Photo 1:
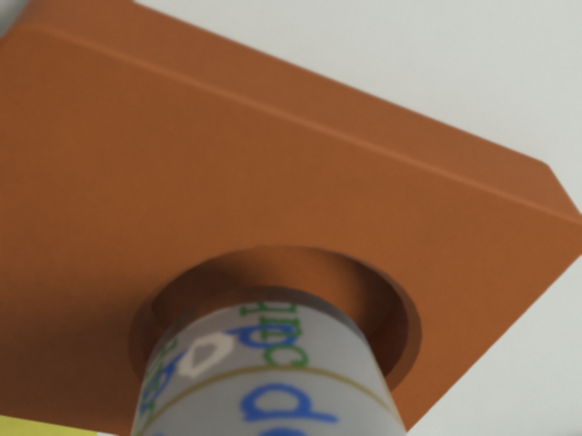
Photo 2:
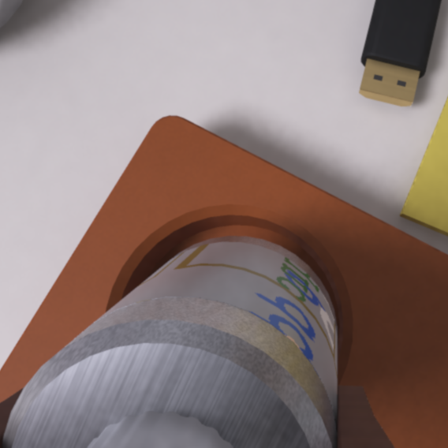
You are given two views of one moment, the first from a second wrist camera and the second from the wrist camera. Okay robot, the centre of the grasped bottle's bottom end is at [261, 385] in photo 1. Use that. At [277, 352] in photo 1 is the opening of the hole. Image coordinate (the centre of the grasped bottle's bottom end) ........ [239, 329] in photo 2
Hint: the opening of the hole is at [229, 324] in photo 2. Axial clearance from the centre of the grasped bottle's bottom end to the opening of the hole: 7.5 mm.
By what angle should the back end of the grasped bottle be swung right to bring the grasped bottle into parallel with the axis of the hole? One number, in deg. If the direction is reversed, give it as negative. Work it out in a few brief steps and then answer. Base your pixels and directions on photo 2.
Leading end at [239, 329]
30 mm back along its center line: [208, 395]
If it were straight, that would be at [221, 325]
The difference has a component of 12.3 px left
At about 6.54 px/mm, that's 12.3 / 6.54 = 1.9 mm
Its back end leans asin(1.9 / 30) = 4° that way, so its leading end points right
=> +4

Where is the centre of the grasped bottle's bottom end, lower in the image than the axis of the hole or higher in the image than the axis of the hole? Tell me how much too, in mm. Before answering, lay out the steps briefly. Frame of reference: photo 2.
Leading end at [239, 329], hole at [229, 324]
Gap along the axis ≈ 7.5 mm
Pushed straight in, it lands at [243, 330]
Its miss has a component of 5.4 px down in the image
Scale that way ≈ 4.71 px/mm
Offset = 5.4 / 4.71 = 1.1 mm
=> 1.1 mm lower

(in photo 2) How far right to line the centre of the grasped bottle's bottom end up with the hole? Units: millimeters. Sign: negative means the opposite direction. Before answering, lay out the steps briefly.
Leading end at [239, 329], hole at [229, 324]
Gap along the axis ≈ 7.5 mm
Pushed straight in, it lands at [243, 330]
Its miss has a component of 13.6 px right
Scale that way ≈ 4.67 px/mm
Offset = 13.6 / 4.67 = 2.9 mm
=> -2.9

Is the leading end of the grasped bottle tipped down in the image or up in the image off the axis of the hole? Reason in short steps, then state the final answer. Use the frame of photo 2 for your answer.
Leading end at [239, 329]
30 mm back along its center line: [208, 395]
If it were straight, that would be at [221, 325]
The difference has a component of 71.2 px down in the image
At about 6.67 px/mm, that's 71.2 / 6.67 = 10.7 mm
Its back end leans asin(10.7 / 30) = 21° that way, so its leading end points up in the image
=> up
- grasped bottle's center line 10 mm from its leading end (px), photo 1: [264, 421]
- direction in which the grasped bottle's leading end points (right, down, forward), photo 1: [-0.10, -0.31, 0.94]
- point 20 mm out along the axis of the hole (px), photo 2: [217, 321]
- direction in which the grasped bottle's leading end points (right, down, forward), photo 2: [0.02, -0.16, 0.99]
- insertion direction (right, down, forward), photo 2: [-0.04, 0.20, 0.98]
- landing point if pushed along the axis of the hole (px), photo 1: [260, 350]

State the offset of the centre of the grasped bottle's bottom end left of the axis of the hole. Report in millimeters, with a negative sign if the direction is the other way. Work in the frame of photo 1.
+3.0

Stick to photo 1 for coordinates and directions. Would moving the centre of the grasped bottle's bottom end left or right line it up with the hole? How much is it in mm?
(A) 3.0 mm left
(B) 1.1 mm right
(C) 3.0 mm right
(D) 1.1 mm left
C
